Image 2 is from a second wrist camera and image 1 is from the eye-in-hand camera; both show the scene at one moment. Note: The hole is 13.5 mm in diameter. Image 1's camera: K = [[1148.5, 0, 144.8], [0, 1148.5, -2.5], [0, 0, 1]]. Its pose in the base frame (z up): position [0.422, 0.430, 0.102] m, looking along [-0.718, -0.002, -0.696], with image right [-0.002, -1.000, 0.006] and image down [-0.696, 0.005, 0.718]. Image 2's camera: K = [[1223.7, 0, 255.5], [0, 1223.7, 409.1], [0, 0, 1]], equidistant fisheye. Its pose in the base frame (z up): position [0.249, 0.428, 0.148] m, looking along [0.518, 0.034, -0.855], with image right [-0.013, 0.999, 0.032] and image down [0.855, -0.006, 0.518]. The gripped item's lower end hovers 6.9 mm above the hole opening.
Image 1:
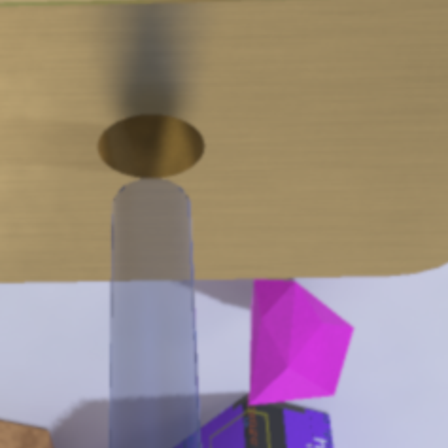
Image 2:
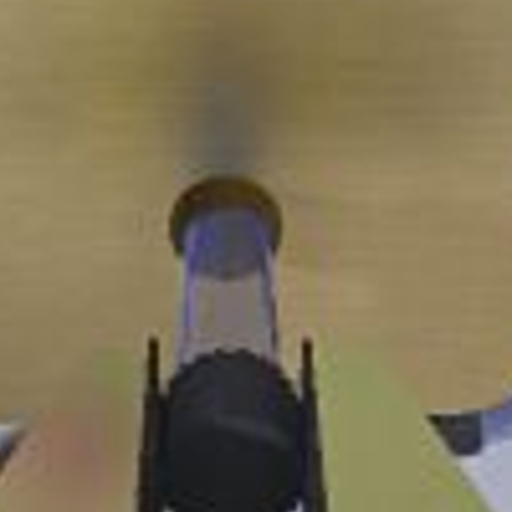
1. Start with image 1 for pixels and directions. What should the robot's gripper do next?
It's lined up and straight, so slide it straight in.
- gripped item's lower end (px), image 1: [151, 198]
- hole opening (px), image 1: [151, 147]
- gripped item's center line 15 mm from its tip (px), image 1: [152, 309]
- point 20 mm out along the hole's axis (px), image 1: [152, 289]
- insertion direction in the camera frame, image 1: [-0.01, -0.72, 0.70]
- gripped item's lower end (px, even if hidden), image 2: [226, 243]
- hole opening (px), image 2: [225, 228]
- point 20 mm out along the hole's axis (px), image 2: [227, 303]
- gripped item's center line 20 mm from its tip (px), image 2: [228, 324]
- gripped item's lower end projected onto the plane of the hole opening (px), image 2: [226, 219]
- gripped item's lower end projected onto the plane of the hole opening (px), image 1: [150, 153]
